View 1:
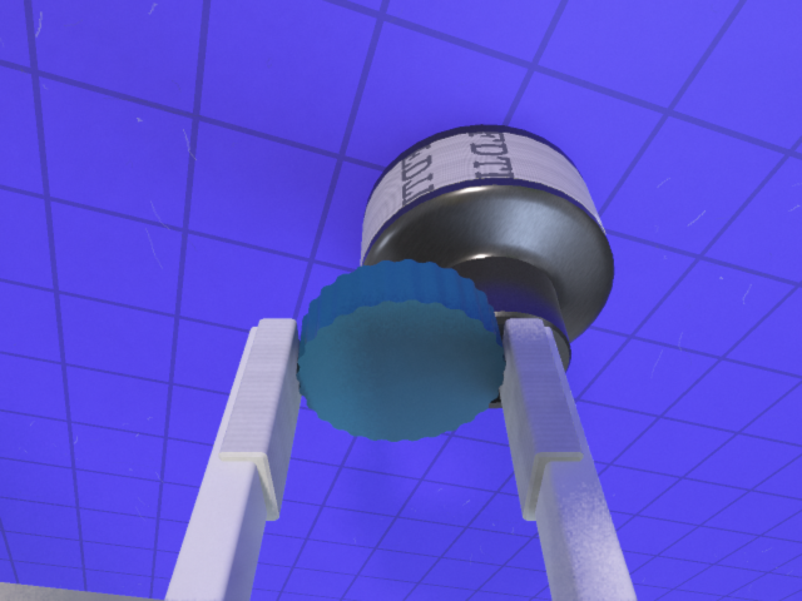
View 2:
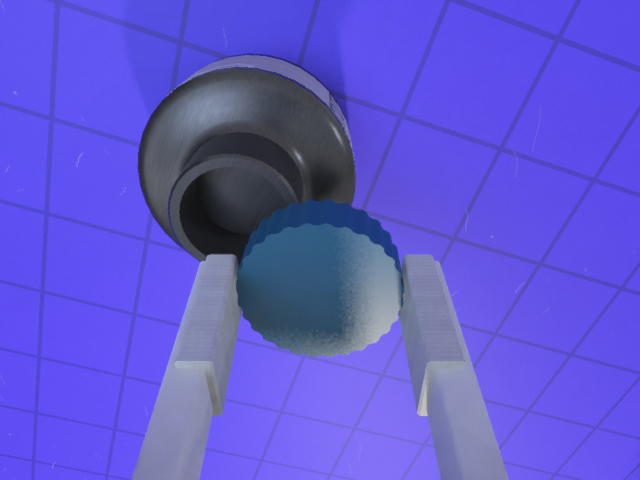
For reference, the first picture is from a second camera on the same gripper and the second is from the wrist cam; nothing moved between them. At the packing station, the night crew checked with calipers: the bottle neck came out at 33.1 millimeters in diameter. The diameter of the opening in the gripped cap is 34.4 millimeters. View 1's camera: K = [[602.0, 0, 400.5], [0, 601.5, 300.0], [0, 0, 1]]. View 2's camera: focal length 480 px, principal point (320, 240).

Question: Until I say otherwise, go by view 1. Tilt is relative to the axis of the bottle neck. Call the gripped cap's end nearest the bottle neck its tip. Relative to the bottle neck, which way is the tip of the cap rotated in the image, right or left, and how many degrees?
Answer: Left, 3 degrees
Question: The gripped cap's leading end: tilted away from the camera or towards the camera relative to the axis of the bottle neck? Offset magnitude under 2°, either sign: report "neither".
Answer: Away
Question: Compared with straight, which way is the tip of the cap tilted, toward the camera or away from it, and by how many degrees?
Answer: Away from the camera, 3°
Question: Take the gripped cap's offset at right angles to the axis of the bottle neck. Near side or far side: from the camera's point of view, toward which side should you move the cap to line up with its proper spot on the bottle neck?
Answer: Far side
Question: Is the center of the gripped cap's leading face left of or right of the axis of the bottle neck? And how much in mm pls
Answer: Left, 20 mm
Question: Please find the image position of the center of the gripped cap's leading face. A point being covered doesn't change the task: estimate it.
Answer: (399, 337)
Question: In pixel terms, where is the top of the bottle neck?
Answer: (496, 366)
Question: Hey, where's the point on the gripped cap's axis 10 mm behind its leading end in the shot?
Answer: (401, 373)
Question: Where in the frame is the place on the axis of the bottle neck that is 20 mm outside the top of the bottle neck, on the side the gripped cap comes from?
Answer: (508, 444)
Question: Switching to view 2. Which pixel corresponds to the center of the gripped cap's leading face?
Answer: (321, 268)
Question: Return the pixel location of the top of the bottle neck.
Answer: (234, 218)
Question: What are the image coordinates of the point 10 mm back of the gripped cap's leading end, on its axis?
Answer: (319, 293)
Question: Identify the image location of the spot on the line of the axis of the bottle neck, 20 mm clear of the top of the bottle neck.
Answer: (219, 261)
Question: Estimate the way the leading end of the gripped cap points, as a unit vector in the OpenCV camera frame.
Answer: [0.05, -0.53, 0.85]
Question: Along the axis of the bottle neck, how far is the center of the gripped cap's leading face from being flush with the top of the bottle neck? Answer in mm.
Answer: 3 mm
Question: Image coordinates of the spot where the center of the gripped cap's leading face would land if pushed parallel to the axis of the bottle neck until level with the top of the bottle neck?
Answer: (321, 262)
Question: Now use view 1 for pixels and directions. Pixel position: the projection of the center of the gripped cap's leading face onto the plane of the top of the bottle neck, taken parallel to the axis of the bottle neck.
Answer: (399, 326)
